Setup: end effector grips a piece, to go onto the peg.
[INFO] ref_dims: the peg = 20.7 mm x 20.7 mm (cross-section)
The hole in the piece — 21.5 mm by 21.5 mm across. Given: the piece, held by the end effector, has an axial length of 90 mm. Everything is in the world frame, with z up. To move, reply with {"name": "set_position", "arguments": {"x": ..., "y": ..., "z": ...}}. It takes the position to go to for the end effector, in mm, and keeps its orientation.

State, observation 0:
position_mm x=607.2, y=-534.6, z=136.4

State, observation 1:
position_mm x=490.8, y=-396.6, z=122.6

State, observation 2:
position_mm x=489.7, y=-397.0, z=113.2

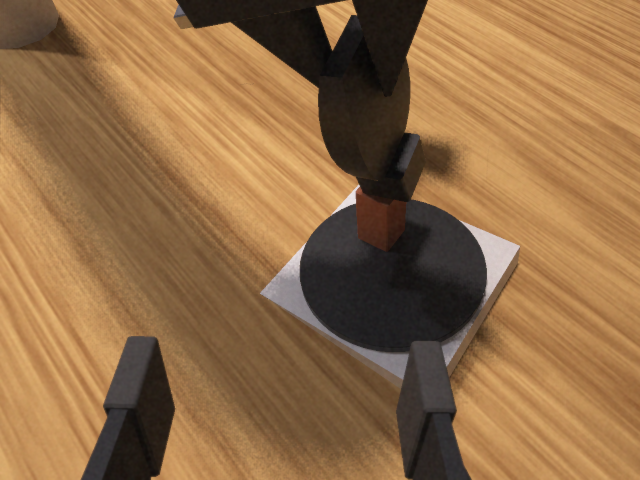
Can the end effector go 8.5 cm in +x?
{"name": "set_position", "arguments": {"x": 574.7, "y": -397.0, "z": 113.2}}

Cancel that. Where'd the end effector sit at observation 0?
x=607.2, y=-534.6, z=136.4
